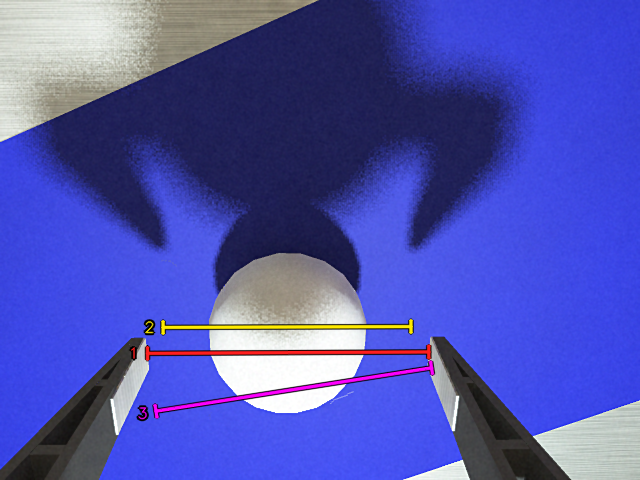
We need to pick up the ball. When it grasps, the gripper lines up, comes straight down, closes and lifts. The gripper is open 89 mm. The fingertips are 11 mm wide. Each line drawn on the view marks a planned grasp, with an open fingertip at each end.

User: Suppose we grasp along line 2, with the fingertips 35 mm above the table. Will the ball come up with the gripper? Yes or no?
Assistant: Yes
